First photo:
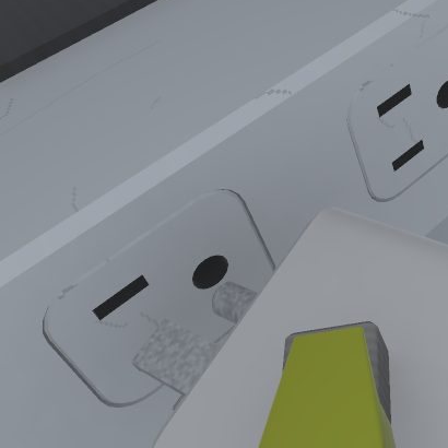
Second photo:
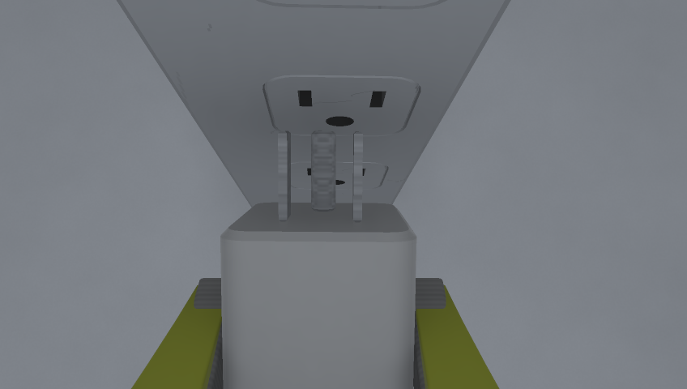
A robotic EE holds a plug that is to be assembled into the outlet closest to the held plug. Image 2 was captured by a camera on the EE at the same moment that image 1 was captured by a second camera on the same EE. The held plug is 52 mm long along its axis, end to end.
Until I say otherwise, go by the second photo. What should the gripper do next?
Swing the plug's rear end 20 deg to the near side, pivoting on its leading end. Move the plug 3.3 mm right. Then push it straight in.
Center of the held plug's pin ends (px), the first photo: x=194, y=332
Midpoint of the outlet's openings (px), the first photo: x=174, y=299
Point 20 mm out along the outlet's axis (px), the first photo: x=245, y=399
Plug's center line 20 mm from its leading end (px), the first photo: x=310, y=391
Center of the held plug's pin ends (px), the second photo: x=322, y=131
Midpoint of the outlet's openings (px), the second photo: x=340, y=110
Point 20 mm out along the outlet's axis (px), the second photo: x=340, y=216
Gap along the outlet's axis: 4.2 mm
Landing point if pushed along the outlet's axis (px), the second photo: x=322, y=109
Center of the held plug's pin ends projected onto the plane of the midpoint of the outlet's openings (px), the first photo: x=181, y=313
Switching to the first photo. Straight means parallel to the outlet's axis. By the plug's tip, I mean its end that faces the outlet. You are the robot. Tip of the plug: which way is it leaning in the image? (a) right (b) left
b
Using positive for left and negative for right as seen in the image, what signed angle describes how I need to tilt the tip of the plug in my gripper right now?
-20°
